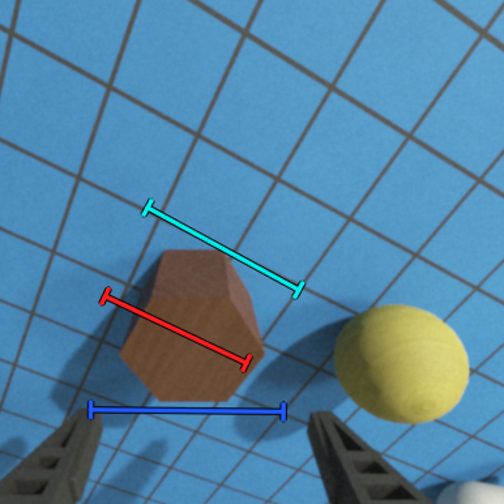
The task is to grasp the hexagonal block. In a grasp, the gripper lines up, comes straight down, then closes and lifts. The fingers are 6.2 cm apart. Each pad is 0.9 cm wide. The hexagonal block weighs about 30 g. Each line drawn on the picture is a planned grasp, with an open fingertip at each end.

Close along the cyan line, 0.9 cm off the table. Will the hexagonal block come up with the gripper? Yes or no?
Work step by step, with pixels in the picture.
Open fingertips: [147, 207] and [298, 289]
Way in: clear.
The fingers overlap it by 3.0 cm from their tips.
They only catch its edge, so the first finger pushes it aside.
Answer: No
